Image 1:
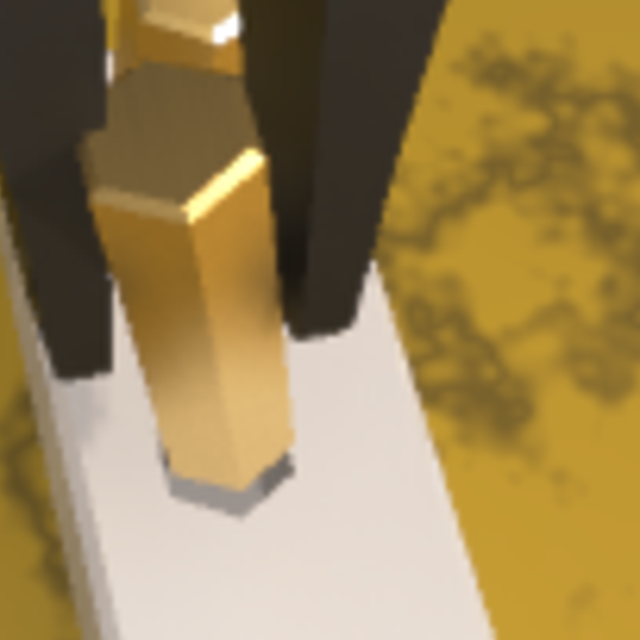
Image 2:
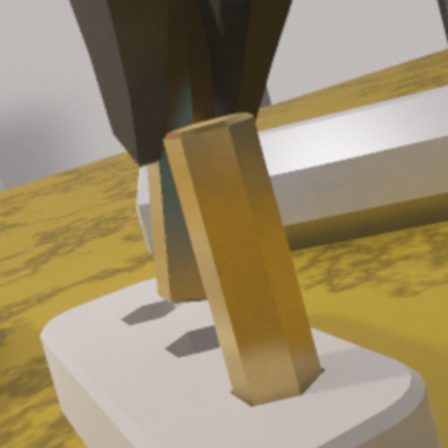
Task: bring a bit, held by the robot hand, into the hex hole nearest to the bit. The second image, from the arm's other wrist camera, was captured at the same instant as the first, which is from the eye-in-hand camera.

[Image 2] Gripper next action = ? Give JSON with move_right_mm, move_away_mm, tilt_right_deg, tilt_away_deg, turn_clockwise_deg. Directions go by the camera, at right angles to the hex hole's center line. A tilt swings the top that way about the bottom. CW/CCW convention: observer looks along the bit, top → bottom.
{"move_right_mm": -0.4, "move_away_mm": -0.7, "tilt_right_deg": -11, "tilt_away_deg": -3, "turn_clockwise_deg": 0}
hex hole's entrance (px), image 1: x=224, y=451
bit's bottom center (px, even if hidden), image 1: x=226, y=428
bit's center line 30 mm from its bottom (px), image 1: x=175, y=183
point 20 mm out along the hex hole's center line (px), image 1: x=270, y=302
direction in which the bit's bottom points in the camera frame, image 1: [0.01, 0.44, 0.90]
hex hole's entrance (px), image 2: x=202, y=339
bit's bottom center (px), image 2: x=194, y=295
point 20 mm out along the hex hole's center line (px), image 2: x=155, y=169
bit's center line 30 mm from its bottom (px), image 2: x=171, y=34
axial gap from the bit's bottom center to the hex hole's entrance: 4.9 mm
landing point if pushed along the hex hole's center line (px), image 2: x=205, y=336
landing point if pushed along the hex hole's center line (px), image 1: x=216, y=460
